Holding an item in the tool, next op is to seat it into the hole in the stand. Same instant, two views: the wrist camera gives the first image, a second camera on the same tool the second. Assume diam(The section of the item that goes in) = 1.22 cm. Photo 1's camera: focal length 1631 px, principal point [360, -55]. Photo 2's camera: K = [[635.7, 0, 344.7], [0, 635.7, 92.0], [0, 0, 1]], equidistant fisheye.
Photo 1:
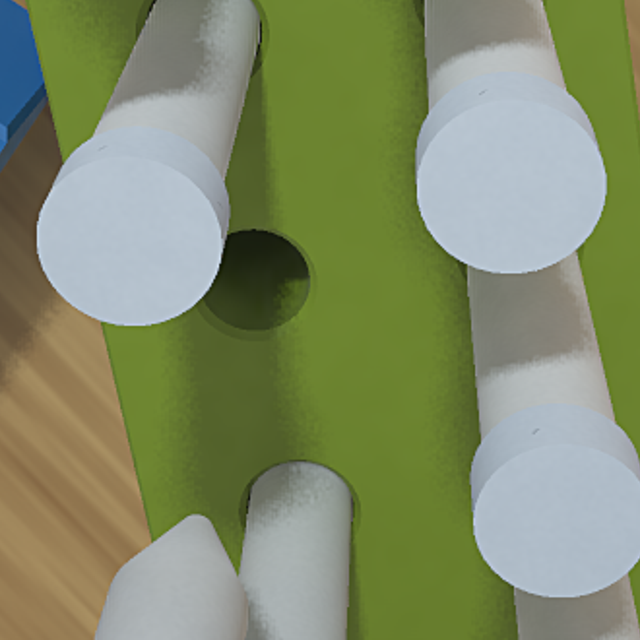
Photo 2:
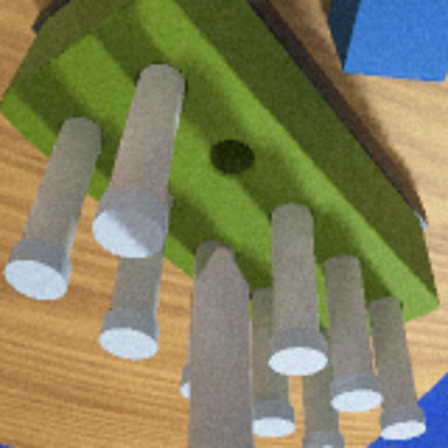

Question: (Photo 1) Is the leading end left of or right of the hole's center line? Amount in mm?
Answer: left, 1.1 mm
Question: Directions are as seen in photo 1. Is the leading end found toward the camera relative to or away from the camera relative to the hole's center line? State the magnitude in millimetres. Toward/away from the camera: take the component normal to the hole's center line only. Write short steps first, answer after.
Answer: Photo 1: leading end at [196, 529], hole at [253, 284]
Photo 2: leading end at [222, 251], hole at [231, 159]
Let g be the gap along the axis, d the offset away from photo 1's camera, and s the offset to the right in photo 1
s ≈ -1.1 mm
In photo 1 it looks 22.5 mm out along the axis: 0.47 g + 0.88 d + 0.01 s = 22.5
In photo 2 it looks 21.3 mm out along the axis: 0.67 g - 0.7 d + 0.26 s = 21.3
Solving: g = 37.8 mm, d = 5.4 mm
Answer: away, 5.4 mm
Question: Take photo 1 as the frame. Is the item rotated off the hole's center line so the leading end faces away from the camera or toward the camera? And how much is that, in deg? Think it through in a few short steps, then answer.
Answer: Leading end at [196, 529]
10 mm back along its center line: [179, 601]
If it were straight, that would be at [183, 601]
The difference has a component of 0.1 px away from the camera
At about 9.89 px/mm, that's 0.1 / 9.89 = 0.0 mm
Its rear end leans asin(0.0 / 10) = 0° that way
Answer: 0 deg
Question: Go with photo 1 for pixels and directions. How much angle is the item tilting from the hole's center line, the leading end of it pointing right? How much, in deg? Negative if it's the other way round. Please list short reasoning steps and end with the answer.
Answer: Leading end at [196, 529]
10 mm back along its center line: [179, 601]
If it were straight, that would be at [183, 601]
The difference has a component of 3.3 px left
At about 11.69 px/mm, that's 3.3 / 11.69 = 0.3 mm
Its rear end leans asin(0.3 / 10) = 2° that way, so its leading end points right
Answer: 2
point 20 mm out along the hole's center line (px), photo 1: [236, 378]
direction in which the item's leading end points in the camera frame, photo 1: [0.05, -0.27, 0.96]
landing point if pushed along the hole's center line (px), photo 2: [229, 144]
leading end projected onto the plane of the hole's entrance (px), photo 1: [236, 323]
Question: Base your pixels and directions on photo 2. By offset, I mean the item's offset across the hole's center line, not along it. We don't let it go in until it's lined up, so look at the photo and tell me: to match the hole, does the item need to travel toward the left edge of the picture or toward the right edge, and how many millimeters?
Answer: Toward the right edge, 0.8 mm
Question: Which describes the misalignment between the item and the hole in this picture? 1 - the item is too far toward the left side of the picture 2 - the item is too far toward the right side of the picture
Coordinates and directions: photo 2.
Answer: 1
